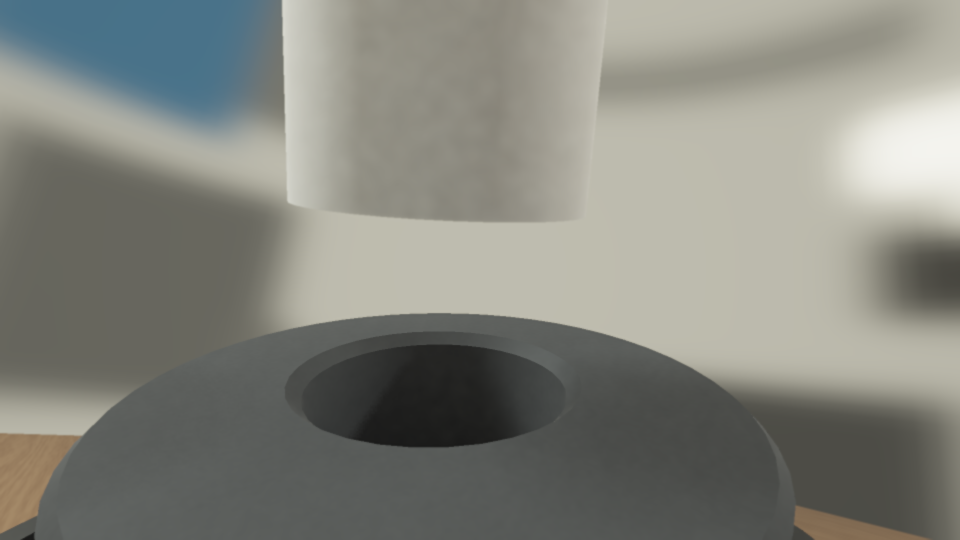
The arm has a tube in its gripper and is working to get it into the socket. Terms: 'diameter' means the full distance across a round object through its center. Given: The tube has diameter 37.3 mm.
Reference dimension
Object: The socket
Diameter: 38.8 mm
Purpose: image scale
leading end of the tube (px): (440,205)
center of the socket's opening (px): (437,372)
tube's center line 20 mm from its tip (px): (447,40)
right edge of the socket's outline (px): (562,371)
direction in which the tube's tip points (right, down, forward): [-0.06, 0.98, 0.21]
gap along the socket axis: 25.2 mm
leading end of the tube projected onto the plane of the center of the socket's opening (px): (438,387)

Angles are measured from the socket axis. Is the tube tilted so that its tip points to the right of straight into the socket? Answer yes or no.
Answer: no

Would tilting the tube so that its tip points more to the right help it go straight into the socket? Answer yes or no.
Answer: yes

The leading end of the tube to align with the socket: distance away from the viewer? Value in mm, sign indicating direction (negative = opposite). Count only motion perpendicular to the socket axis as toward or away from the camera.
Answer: 5.6

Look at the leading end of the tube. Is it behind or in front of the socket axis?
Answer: in front

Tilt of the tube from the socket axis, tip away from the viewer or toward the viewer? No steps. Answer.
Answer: away
